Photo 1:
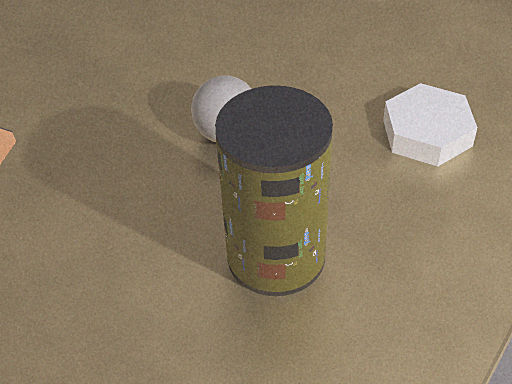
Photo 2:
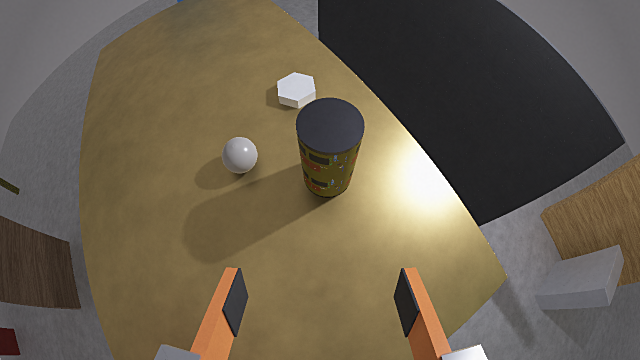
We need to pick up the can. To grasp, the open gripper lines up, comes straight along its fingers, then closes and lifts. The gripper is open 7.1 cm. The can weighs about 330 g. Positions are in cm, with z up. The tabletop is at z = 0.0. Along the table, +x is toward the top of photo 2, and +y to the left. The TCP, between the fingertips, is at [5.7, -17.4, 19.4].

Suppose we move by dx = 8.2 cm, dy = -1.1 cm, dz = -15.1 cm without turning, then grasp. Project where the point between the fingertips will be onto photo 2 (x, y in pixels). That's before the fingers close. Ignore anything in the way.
[330, 208]

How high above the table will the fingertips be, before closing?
4.3 cm

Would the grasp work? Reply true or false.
false
